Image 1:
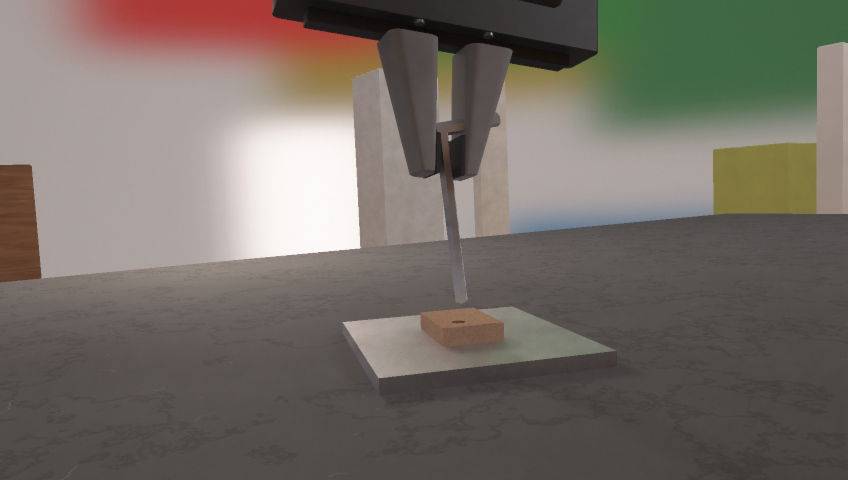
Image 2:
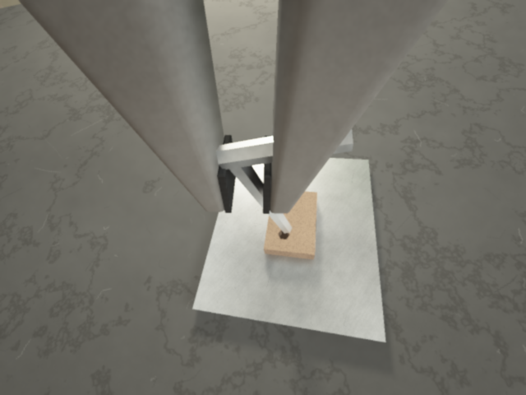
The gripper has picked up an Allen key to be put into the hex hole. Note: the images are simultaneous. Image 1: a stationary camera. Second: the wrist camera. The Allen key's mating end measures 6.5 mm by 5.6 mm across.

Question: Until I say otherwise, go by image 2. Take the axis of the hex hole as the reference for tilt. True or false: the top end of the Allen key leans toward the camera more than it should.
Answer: True
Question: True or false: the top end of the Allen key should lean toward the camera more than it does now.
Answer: False
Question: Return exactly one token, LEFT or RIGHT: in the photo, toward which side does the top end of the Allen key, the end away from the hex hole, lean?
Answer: LEFT
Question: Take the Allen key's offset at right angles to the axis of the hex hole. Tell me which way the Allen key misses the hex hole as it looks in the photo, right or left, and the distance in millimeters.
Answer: Right, 2.0 millimeters
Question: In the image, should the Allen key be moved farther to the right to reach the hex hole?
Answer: No
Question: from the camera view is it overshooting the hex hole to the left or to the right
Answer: to the right
